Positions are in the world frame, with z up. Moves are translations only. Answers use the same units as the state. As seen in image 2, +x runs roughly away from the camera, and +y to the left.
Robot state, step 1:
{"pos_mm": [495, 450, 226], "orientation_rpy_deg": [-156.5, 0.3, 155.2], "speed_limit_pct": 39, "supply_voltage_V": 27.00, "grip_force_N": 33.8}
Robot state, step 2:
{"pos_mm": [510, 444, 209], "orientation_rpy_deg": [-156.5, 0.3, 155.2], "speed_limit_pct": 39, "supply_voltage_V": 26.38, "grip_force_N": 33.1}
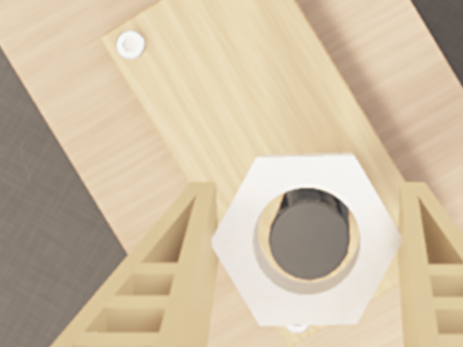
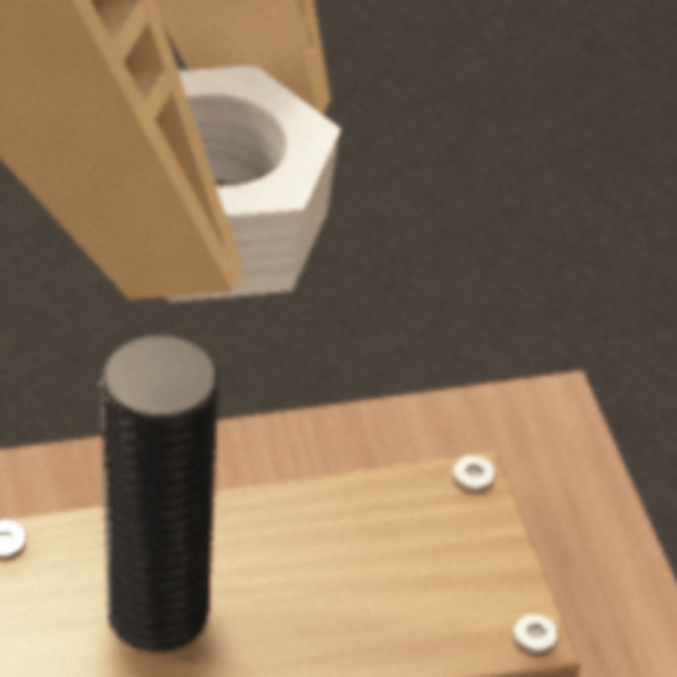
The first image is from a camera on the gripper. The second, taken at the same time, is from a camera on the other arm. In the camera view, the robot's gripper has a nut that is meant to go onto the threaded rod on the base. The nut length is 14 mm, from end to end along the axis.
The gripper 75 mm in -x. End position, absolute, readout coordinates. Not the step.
[435, 444, 209]
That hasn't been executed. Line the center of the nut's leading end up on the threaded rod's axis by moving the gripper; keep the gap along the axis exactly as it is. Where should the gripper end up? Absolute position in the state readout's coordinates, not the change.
[514, 450, 209]
